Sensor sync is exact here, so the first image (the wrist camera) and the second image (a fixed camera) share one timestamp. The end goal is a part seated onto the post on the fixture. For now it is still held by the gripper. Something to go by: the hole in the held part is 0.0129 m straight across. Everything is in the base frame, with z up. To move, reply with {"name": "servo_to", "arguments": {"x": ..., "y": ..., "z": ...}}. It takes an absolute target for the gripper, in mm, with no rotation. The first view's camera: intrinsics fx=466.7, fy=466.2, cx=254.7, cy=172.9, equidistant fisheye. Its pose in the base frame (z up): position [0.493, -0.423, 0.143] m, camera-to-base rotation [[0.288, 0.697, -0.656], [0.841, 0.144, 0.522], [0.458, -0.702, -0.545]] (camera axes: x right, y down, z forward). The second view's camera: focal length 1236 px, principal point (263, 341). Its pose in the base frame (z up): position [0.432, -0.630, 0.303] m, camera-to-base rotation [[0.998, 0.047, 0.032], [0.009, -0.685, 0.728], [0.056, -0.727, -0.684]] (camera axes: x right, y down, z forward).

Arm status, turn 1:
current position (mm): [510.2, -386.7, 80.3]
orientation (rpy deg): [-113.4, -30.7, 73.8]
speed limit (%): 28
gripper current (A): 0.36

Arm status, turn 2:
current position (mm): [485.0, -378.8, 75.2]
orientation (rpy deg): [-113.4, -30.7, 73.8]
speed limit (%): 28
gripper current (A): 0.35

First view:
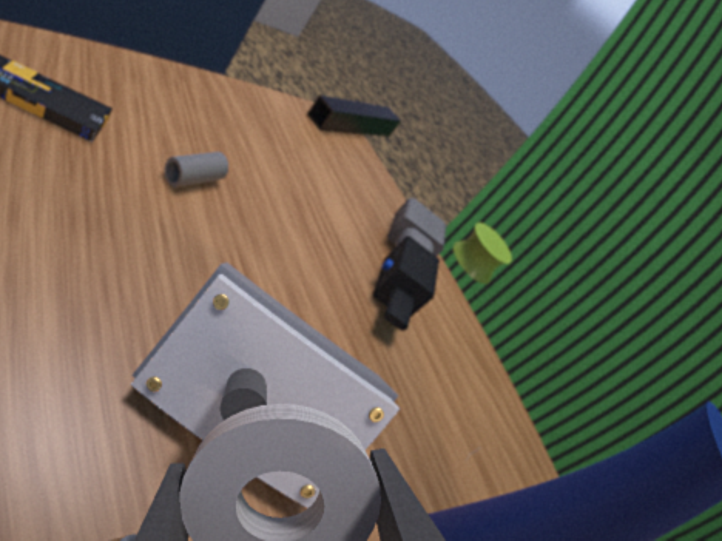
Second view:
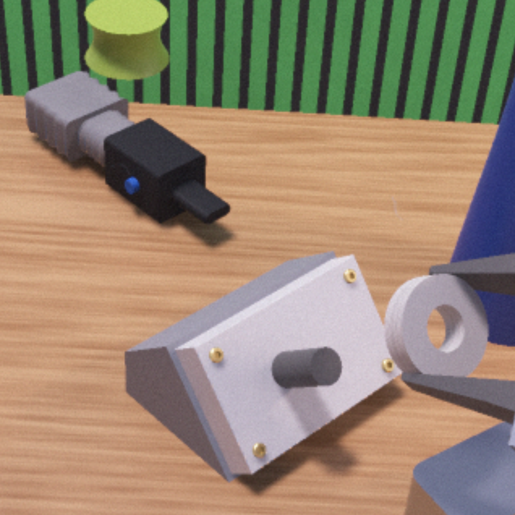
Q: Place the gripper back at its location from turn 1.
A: {"name": "servo_to", "arguments": {"x": 510.2, "y": -386.7, "z": 80.3}}
